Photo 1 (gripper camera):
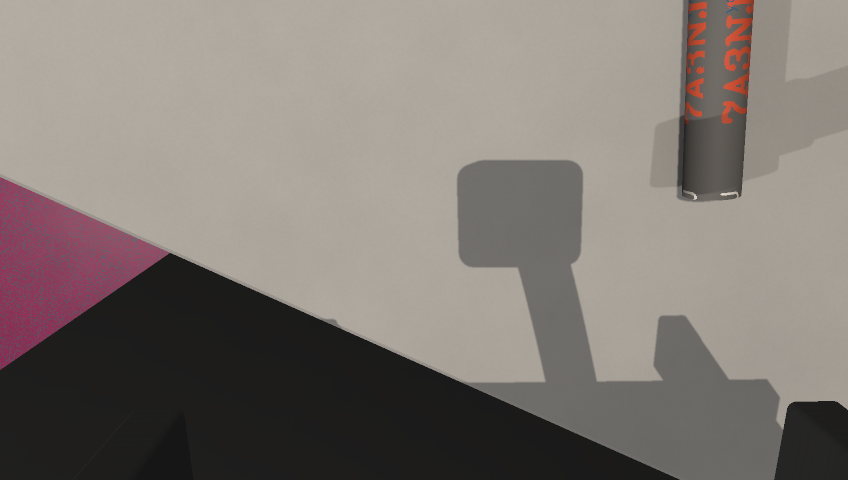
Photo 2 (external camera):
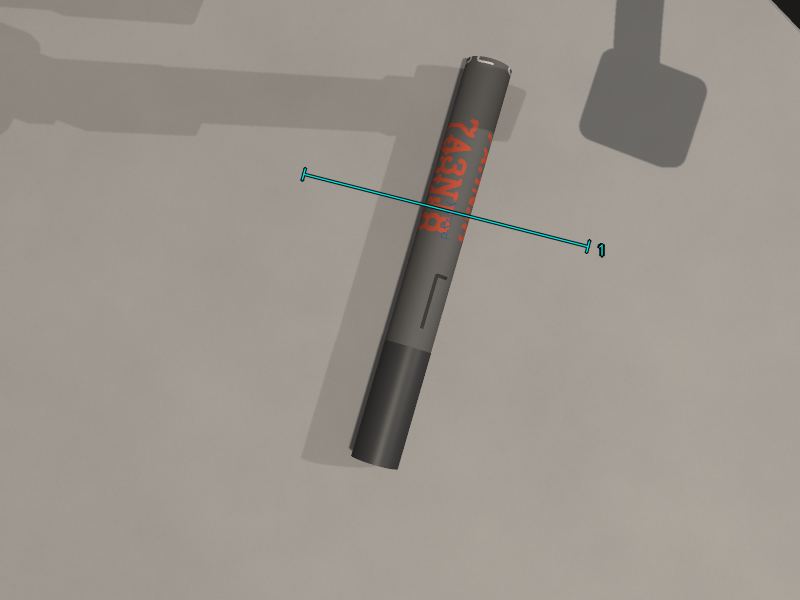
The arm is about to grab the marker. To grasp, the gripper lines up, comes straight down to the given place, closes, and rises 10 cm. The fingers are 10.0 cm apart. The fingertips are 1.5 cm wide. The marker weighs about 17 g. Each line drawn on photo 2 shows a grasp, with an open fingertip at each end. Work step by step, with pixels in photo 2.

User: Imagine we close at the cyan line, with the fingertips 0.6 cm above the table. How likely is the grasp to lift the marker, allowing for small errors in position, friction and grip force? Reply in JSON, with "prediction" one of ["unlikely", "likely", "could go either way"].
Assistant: Open fingertips: (303, 174) and (588, 246)
Way in: clear.
The fingers overlap it by 1.0 cm from their tips.
Width at the pads: 1.5 cm
Once gripped, the pads press on it head-on.
Weight: about 17 g
Center of mass: (432, 262), 1.9 cm horizontally from the middle of where it's gripped
The pads can hold that.
Answer: {"prediction": "likely"}
